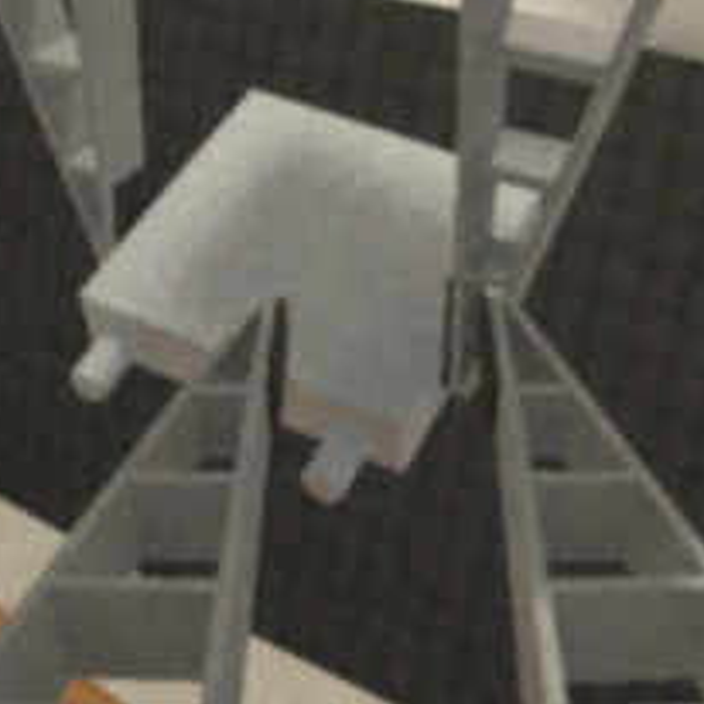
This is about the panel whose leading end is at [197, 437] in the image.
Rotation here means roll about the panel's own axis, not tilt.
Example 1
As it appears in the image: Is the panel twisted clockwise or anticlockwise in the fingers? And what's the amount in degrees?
6° clockwise
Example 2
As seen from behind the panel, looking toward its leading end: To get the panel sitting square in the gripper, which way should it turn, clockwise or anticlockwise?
Clockwise
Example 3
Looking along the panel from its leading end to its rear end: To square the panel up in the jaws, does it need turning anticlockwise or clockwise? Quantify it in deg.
6° anticlockwise
